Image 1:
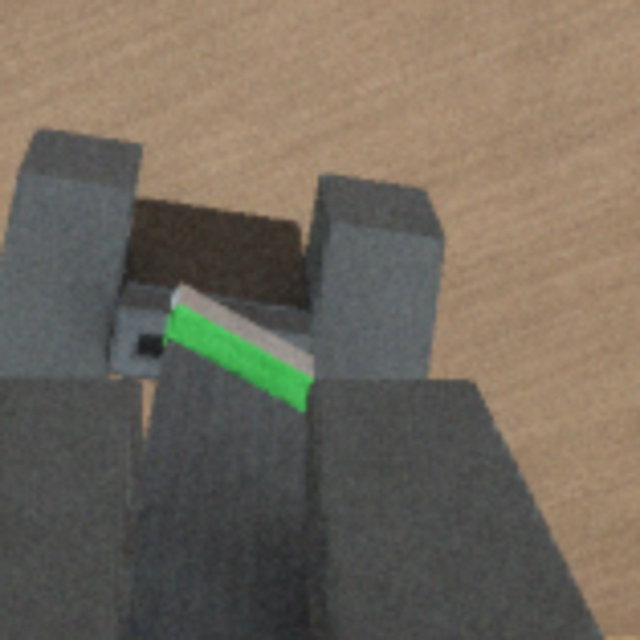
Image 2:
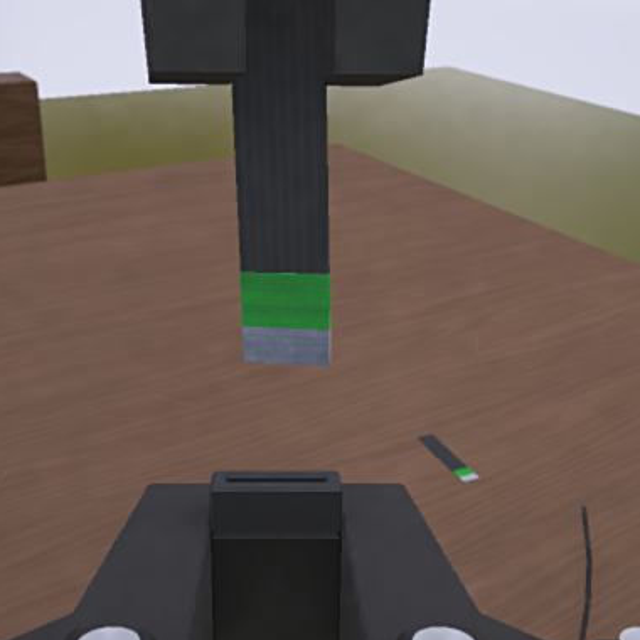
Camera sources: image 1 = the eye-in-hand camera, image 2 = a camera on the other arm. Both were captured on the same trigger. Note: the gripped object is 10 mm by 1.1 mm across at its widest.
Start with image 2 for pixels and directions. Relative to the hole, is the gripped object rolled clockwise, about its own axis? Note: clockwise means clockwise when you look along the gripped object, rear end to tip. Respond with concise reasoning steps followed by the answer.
Across its tip, its midline runs from (245, 359) to (330, 364)
Matched to the hole, that would run from (242, 363) to (332, 360)
So it's rolled about 21° clockwise
Answer: yes
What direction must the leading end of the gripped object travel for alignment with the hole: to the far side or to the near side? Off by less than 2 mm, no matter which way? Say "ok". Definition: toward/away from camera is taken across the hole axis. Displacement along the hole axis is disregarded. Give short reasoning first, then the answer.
Image 2: tip at (287, 362), hole at (276, 478)
Image 1: tip at (243, 327), hole at (210, 357)
Let g be the gap along the axis, d the offset away from image 2's camera, and s the offset to the right in image 2
s ≈ 1.2 mm
In image 2 it looks 12.9 mm out along the axis: 0.92 g + 0.38 d = 12.9
In image 1 it looks -2.0 mm out along the axis: 0.35 g - 0.93 d + 0.13 s = -2.0
Solving: g = 11.3 mm, d = 6.6 mm
Answer: near side
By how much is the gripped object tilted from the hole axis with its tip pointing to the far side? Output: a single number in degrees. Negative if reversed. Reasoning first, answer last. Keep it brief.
If it were straight, the gripped object would be seen about 76° from end-on
It's seen about 75° from end-on
Its rear end leans 76 - 75 = 1° to the near side, so its tip points to the far side
Answer: 1
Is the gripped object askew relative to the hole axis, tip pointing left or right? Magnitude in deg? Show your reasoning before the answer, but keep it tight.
Tip at (287, 362)
30 mm back along its center line: (277, 73)
If it were straight, that would be at (288, 73)
The difference has a component of 10.6 px left
At about 9.93 px/mm, that's 10.6 / 9.93 = 1.1 mm
Its rear end leans asin(1.1 / 30) = 2° that way, so its tip points right
Answer: right, 2°
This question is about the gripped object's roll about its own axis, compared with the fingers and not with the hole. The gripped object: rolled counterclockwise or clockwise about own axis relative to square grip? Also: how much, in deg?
clockwise, 30°
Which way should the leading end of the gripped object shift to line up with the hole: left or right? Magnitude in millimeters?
left, 1.2 mm
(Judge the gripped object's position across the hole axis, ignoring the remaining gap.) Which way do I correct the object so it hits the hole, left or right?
left
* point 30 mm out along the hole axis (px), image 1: (205, 540)
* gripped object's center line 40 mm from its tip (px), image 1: (218, 613)
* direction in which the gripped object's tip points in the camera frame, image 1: [0.05, -0.28, 0.96]
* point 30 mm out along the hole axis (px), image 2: (276, 192)
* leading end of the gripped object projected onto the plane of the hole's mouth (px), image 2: (286, 456)
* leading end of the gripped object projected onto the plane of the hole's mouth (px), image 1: (242, 273)
